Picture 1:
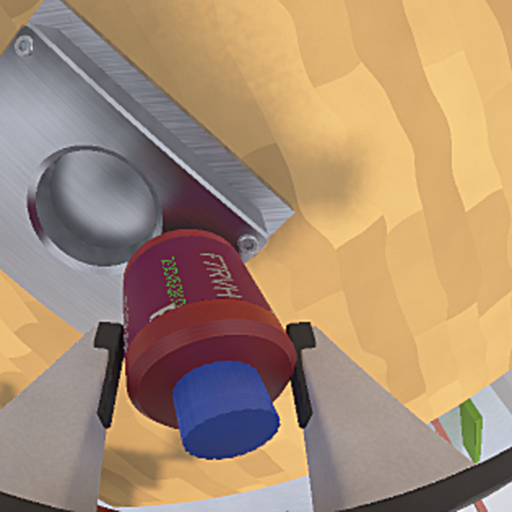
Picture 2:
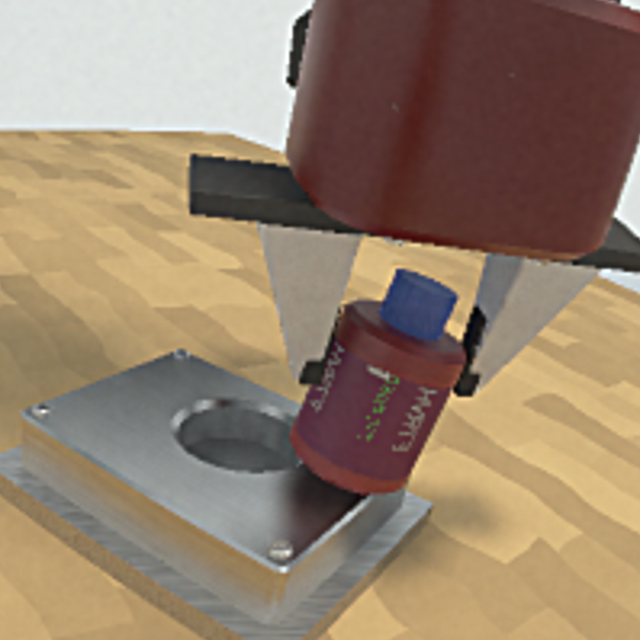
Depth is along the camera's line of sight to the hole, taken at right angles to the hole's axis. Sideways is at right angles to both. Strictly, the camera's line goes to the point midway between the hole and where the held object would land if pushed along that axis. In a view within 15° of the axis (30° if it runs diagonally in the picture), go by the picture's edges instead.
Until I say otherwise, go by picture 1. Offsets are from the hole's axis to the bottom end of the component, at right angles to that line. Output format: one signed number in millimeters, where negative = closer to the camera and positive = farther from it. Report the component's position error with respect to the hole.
7.7
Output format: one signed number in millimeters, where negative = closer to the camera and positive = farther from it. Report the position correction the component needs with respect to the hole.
-7.7
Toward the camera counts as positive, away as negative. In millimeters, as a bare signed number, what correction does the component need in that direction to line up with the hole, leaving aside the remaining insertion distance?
7.7
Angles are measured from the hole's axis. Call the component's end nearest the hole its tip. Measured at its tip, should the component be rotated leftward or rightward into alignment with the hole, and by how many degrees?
Rightward, 11°
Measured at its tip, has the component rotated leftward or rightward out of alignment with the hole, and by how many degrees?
Leftward, 11°
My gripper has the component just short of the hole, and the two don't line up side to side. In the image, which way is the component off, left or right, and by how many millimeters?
Right, 31.0 mm
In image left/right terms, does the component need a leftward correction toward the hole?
Yes
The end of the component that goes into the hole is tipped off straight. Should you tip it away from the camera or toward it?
toward
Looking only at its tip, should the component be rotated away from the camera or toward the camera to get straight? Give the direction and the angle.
Toward the camera, 5°
